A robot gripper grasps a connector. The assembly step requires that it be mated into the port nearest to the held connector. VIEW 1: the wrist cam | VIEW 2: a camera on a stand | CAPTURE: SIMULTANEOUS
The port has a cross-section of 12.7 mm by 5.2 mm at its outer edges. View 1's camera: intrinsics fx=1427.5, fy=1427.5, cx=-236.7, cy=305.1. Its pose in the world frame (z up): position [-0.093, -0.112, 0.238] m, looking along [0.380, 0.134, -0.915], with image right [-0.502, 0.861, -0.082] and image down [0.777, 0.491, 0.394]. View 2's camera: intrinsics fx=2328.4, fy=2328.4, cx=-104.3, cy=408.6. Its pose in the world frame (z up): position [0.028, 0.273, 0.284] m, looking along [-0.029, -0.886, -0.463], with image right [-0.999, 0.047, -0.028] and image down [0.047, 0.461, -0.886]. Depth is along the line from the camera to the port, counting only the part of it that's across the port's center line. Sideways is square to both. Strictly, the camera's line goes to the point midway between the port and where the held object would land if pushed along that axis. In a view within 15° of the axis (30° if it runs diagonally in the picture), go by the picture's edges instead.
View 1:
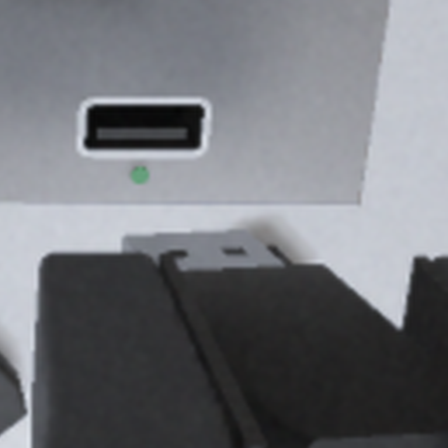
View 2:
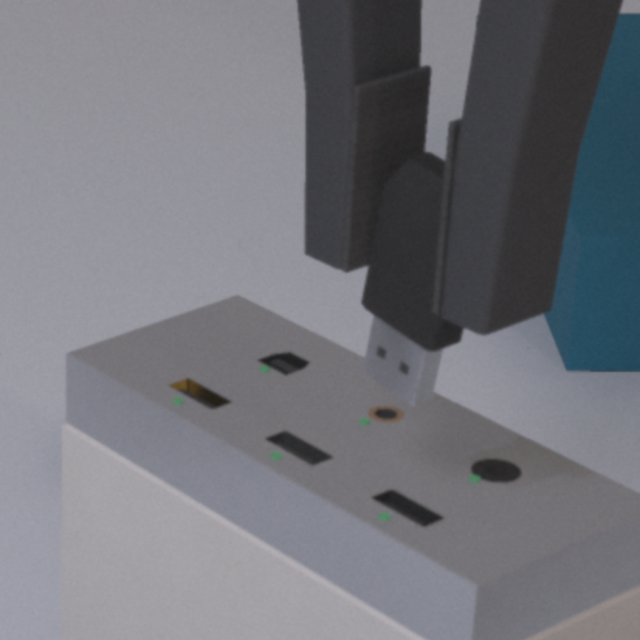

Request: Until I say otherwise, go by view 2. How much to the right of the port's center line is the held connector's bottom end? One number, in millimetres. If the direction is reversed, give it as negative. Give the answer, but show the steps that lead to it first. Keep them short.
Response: Leading end at (396, 385), port at (407, 508)
Gap along the axis ≈ 24.9 mm
Pushed straight in, it lands at (386, 517)
Its miss has a component of 20.8 px to the left
Scale that way ≈ 6.05 px/mm
Offset = 20.8 / 6.05 = 3.4 mm
Final answer: -3.4
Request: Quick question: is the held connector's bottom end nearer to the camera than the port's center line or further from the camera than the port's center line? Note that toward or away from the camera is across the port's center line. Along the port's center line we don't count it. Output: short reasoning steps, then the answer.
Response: View 2: leading end at (396, 385), port at (407, 508)
View 1: leading end at (182, 253), port at (143, 127)
Let g be the gap along the axis, d the offset away from view 2's camera, and s the offset to the right in view 2
s ≈ -3.4 mm
In view 2 it looks 19.8 mm out along the axis: 0.87 g + 0.49 d = 19.8
In view 1 it looks 12.2 mm out along the axis: 0.32 g - 0.93 d - 0.17 s = 12.2
Solving: g = 25.0 mm, d = -3.9 mm
Final answer: nearer
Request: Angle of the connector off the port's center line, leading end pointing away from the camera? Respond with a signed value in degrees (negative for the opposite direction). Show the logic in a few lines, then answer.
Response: If it were straight, the connector would be seen about 63° from end-on
It's seen about 57° from end-on
Its rear end leans 63 - 57 = 6° nearer to the camera, so its leading end points further from the camera
Final answer: 6
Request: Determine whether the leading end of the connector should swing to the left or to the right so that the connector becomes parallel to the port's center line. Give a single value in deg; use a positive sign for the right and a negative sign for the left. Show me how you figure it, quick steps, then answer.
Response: Leading end at (396, 385)
30 mm back along its center line: (430, 227)
If it were straight, that would be at (410, 216)
The difference has a component of 21.6 px to the right
At about 6.52 px/mm, that's 21.6 / 6.52 = 3.3 mm
Its rear end leans asin(3.3 / 30) = 6° that way, so its leading end points to the left
Final answer: 6
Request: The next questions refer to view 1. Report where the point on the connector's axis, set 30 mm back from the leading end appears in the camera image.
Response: (317, 396)
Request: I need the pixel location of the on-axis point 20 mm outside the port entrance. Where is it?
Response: (177, 185)
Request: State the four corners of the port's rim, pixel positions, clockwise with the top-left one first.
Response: (86, 104), (205, 104), (200, 150), (83, 150)
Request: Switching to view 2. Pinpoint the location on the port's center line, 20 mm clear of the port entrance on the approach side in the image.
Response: (416, 403)
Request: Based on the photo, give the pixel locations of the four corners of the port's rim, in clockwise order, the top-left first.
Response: (369, 497), (391, 488), (445, 518), (423, 527)
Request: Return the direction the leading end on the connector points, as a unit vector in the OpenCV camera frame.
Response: [-0.06, 0.82, 0.57]
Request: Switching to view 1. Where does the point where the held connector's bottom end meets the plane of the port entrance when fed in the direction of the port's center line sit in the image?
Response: (140, 172)
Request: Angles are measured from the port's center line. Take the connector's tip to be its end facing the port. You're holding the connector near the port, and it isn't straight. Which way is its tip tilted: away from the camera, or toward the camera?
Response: toward
